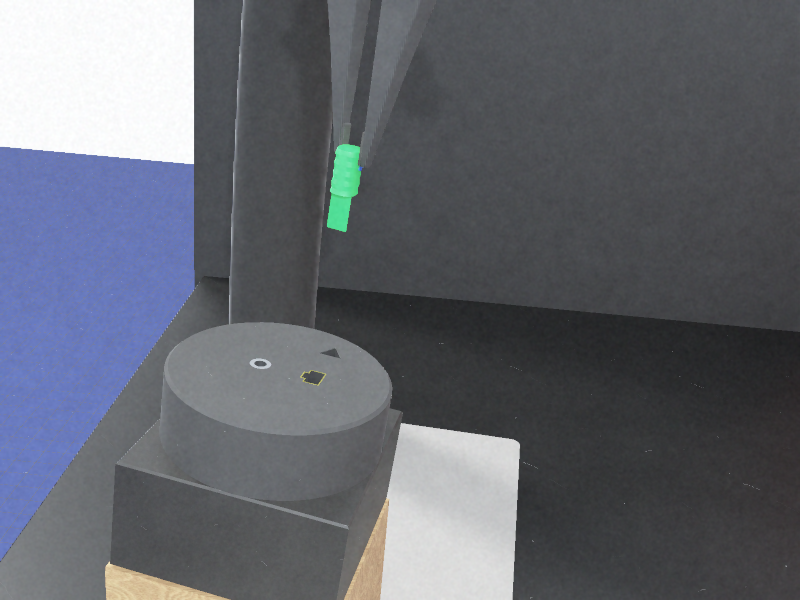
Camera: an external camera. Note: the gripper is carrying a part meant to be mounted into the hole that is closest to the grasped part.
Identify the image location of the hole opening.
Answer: [331, 353]
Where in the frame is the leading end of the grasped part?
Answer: [338, 228]
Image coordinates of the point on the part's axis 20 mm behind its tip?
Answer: [344, 188]
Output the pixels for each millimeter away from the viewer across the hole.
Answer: 0.9
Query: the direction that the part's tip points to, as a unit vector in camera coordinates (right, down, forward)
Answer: [-0.17, 0.91, 0.39]
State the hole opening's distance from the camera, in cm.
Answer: 46.6 cm
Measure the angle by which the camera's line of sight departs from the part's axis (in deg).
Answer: 70.9°
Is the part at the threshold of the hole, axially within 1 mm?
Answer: No
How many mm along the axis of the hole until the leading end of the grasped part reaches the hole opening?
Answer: 63.3 mm
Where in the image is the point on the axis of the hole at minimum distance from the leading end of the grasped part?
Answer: [349, 235]
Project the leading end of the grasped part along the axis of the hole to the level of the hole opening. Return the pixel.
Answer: [321, 344]
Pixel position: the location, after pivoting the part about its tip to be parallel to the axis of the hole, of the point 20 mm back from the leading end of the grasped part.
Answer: [344, 188]
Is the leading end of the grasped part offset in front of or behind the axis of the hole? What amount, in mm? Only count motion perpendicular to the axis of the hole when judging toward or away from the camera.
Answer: Behind, 8.2 mm
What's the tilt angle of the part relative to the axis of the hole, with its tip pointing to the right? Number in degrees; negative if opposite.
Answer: -0.3
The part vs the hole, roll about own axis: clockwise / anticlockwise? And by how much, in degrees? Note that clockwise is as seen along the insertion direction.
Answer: Clockwise, 6.0°
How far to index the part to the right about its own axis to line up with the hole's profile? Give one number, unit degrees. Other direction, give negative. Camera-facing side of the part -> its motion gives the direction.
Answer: 6.0
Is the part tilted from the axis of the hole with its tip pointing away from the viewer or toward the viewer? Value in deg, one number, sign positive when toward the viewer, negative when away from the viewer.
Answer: -0.1
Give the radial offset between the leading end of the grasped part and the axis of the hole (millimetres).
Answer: 10.1 mm
